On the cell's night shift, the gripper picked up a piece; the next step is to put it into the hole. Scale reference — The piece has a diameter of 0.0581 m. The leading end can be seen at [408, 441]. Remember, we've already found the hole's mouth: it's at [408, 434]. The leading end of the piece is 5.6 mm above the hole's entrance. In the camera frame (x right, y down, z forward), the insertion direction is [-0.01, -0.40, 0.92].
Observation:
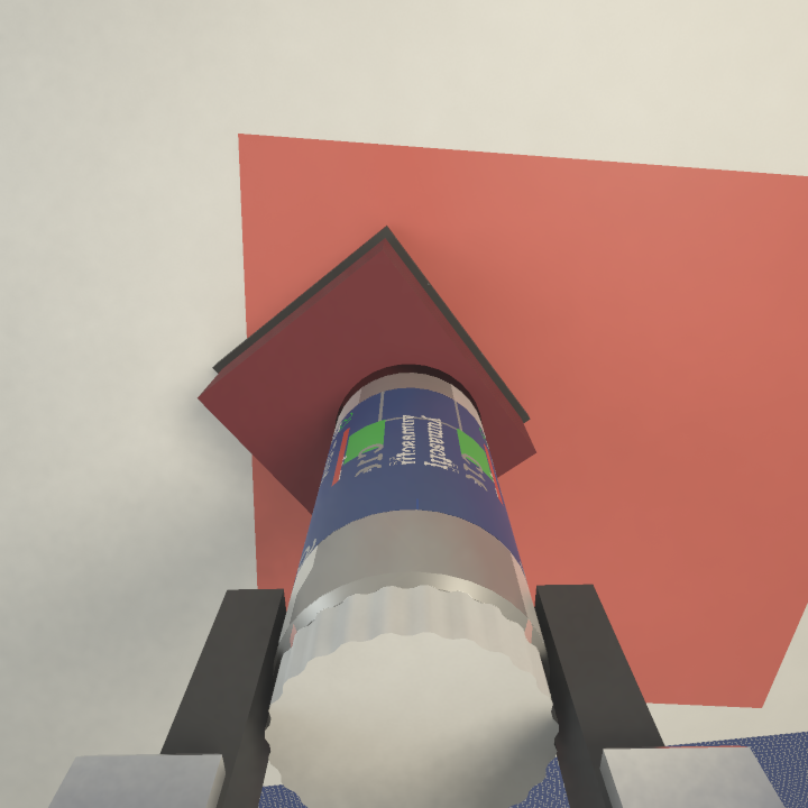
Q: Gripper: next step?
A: It's lined up and straight, so slide it straight in.
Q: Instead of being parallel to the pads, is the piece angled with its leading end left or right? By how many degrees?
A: 0°
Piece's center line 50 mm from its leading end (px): [409, 511]
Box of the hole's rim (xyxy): [335, 364, 482, 497]
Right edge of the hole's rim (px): [482, 432]
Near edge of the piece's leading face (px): [407, 376]
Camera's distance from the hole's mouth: 23.5 cm
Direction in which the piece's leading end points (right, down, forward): [0.00, -0.40, 0.92]
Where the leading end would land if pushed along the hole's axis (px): [408, 434]
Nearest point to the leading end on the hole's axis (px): [408, 440]
